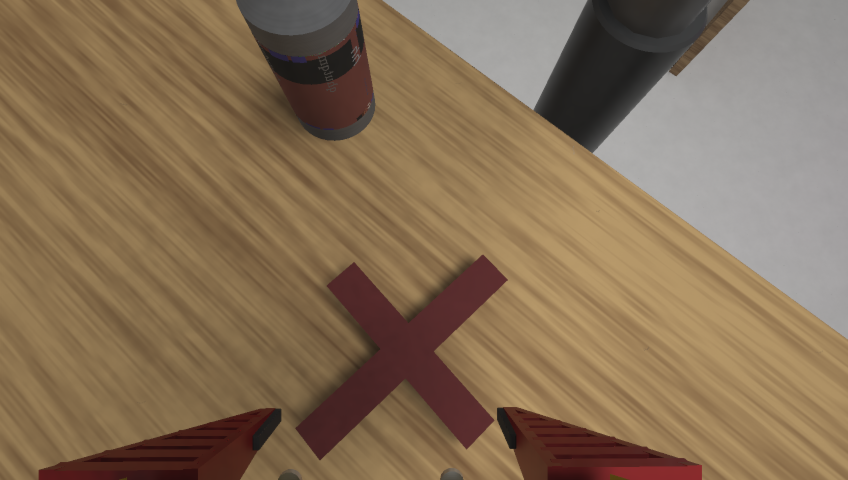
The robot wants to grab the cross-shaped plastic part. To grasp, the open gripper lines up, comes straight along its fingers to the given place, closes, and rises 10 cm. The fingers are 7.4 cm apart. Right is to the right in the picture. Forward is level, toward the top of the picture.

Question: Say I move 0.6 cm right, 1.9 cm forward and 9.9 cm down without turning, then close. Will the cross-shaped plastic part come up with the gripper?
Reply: Yes

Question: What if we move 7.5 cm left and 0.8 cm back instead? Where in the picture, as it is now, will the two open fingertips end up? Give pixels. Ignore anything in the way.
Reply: (54, 440) and (276, 438)

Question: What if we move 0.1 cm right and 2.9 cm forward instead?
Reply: (292, 329) and (496, 328)

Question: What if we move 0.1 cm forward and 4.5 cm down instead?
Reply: (315, 394) and (477, 393)
